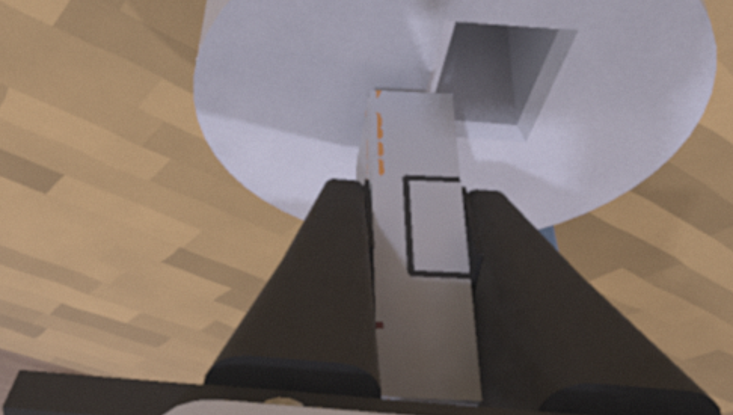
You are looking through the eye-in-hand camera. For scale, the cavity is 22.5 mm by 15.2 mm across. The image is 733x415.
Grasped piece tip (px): (400, 130)
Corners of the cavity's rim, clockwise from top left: (456, 31), (560, 38), (517, 134), (427, 127)
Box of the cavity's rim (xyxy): [427, 31, 560, 134]
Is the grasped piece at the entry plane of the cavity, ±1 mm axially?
No
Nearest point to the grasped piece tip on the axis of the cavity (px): (490, 102)
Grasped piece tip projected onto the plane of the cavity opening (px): (400, 115)
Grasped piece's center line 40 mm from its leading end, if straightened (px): (401, 357)
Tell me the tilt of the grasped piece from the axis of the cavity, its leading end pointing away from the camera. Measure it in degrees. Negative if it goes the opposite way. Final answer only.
0
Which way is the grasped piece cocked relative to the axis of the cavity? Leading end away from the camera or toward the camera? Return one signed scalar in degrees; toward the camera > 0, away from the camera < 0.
0
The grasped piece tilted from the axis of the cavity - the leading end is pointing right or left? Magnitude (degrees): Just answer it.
Left, 2 degrees
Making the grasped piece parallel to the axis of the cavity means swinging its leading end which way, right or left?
Right
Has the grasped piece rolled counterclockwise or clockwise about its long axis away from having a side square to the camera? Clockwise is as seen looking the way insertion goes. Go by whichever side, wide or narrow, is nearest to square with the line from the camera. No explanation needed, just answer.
Clockwise
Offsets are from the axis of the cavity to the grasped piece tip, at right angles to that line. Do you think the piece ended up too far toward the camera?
No
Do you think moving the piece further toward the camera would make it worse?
No
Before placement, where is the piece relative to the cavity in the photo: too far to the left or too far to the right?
It's too far to the left.
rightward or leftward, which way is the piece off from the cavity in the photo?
leftward
